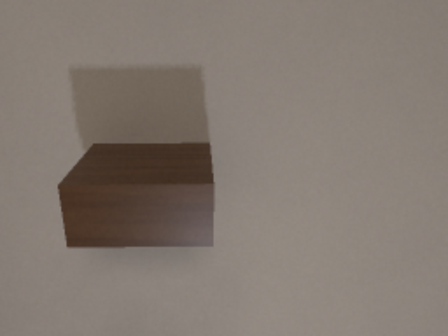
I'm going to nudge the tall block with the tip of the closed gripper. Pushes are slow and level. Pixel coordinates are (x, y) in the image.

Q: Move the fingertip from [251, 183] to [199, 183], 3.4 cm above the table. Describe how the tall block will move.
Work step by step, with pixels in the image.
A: In the image, it goes mostly left.
The center of mass is at [146, 189]. Projected to the push's height, it's at [148, 184].
The push's line passes through the center of mass.
Pushing left, through the center of mass, slides it with almost no turn.
Answer: It slides along with almost no turn.
